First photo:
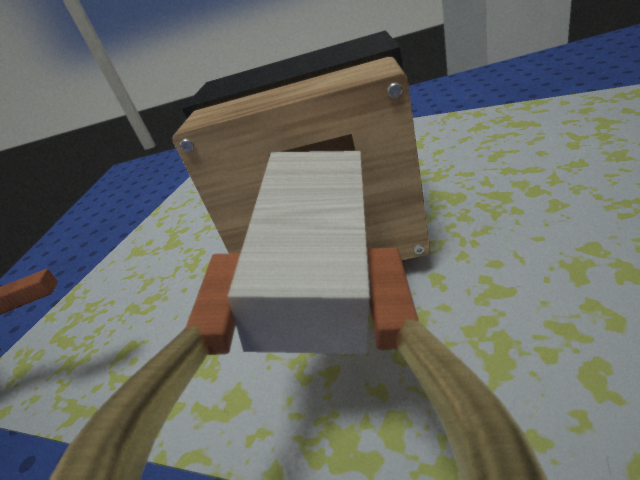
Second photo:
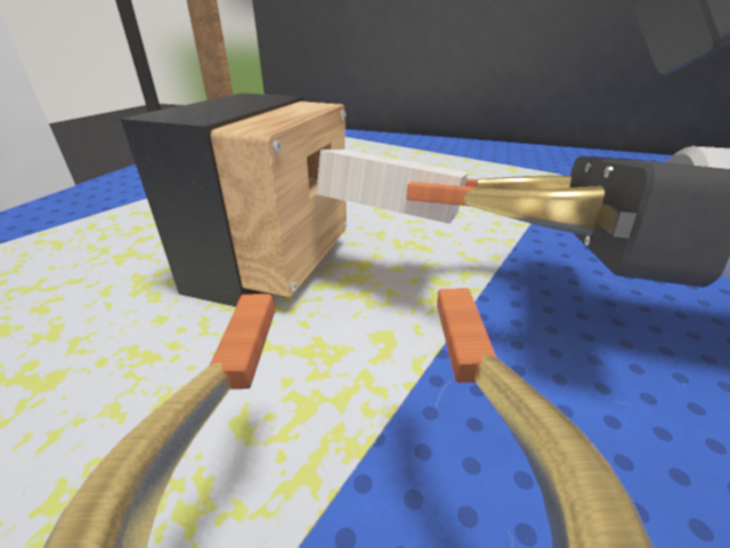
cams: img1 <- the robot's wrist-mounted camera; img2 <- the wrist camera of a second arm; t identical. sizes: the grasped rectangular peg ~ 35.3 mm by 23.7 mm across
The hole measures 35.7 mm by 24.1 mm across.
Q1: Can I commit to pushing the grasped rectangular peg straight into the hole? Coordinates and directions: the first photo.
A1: Not yet. Tilt the grasped rectangular peg's rear end 2.3° to the right and 4.6° nearer to the camera, pivoting on its tip. Turn it 12.7° anticlockwise, as seen from its rear end. Then push it straight in.

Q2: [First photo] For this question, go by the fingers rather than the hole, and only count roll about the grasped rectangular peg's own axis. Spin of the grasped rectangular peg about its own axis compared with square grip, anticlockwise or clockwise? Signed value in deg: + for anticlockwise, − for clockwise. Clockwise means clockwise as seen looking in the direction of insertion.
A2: 0.2

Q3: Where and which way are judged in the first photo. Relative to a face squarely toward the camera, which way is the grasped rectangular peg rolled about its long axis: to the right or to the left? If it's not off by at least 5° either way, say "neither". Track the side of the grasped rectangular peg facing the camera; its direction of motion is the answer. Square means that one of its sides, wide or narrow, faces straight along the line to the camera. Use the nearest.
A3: left
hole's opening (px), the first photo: (316, 170)
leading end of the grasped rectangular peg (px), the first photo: (316, 177)
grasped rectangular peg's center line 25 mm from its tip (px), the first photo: (313, 213)
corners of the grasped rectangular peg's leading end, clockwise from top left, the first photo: (271, 152), (360, 151), (358, 201), (277, 201)
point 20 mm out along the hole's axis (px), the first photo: (316, 192)
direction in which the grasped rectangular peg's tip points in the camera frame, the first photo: [0.05, -0.64, 0.77]
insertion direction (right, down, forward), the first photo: [0.01, -0.58, 0.81]
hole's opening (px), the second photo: (320, 169)
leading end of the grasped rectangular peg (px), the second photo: (331, 170)
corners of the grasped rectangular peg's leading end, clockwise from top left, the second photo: (320, 150), (345, 149), (341, 188), (316, 194)
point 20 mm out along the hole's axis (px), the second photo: (352, 173)
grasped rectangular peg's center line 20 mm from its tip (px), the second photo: (363, 177)
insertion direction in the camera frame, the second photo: [-0.95, -0.18, 0.24]
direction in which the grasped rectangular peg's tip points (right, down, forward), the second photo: [-0.93, -0.26, 0.25]
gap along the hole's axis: 7.1 mm
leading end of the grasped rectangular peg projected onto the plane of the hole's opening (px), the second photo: (320, 169)
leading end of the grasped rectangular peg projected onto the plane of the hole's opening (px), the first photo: (316, 170)
